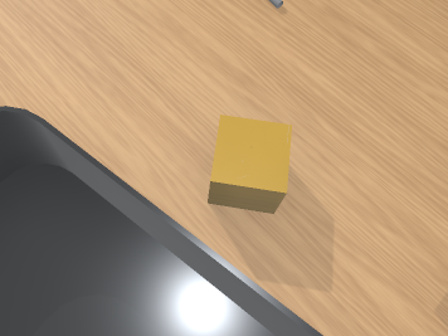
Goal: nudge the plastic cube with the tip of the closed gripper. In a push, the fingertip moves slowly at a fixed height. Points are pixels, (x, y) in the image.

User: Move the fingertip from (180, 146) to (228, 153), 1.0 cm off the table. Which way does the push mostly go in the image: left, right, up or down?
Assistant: right

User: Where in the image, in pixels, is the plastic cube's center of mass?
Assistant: (247, 165)

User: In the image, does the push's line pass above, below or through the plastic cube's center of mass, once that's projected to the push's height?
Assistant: Above it

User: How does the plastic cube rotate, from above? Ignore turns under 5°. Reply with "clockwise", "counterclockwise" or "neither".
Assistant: clockwise
